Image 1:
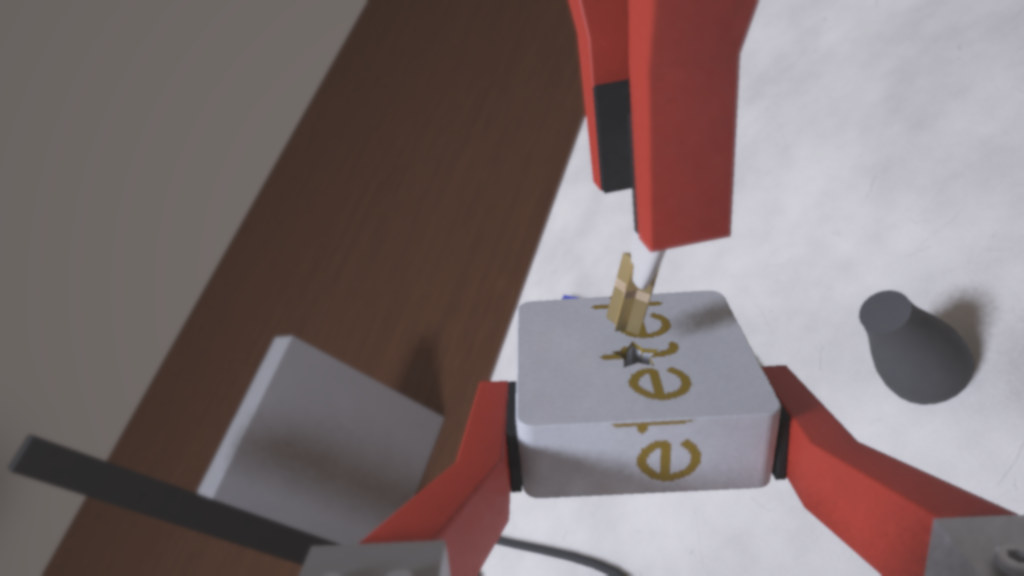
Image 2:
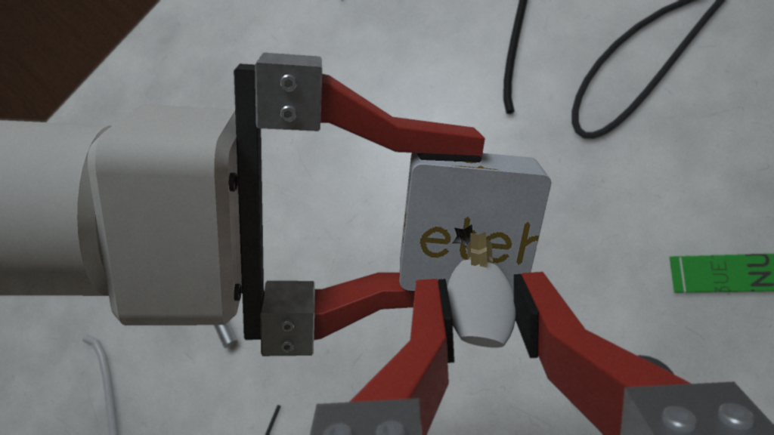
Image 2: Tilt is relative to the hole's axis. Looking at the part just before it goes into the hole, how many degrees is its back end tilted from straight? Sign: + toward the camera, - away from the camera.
-10°

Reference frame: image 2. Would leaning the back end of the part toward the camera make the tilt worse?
No

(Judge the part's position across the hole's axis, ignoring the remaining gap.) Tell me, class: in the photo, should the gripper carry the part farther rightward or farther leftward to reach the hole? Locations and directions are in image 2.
It should carry it farther leftward.

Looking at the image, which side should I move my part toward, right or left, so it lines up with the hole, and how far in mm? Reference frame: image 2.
Left, 3.7 mm

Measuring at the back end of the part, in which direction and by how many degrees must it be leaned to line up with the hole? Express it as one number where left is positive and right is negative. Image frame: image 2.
-9°

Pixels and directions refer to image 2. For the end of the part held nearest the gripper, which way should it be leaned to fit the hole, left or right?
right

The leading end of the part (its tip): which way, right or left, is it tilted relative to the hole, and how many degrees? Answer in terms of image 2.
Right, 9°
